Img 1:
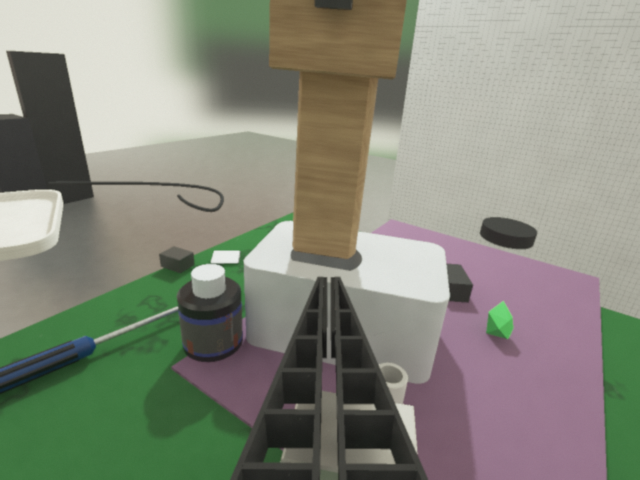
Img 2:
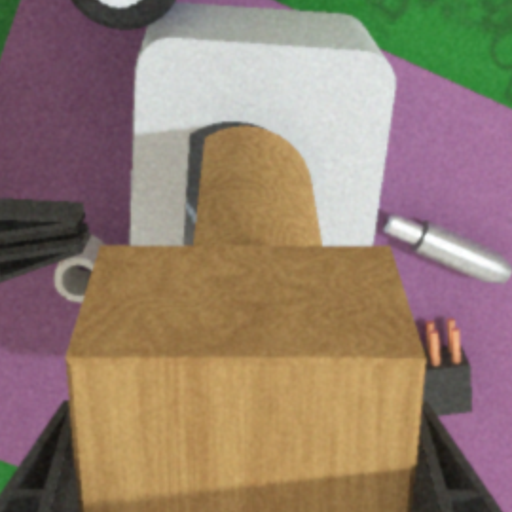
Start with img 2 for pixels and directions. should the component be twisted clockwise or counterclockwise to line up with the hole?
clockwise
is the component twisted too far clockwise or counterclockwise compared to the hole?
counterclockwise
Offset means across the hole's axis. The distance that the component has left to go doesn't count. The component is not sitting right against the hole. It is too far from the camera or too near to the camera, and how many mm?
Too near to the camera, by 2.2 mm.
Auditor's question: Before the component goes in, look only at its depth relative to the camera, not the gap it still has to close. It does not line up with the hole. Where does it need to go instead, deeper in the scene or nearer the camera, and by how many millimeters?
Deeper in the scene, 2.2 mm
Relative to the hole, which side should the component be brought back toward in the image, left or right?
Left
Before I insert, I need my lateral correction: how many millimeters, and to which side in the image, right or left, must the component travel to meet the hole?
3.8 mm, left
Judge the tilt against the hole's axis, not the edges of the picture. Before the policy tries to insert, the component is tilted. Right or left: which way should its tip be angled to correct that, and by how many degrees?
Left, 2 degrees
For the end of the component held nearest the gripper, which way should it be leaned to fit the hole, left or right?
right
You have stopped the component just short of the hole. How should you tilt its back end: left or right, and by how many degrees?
Right, 2°
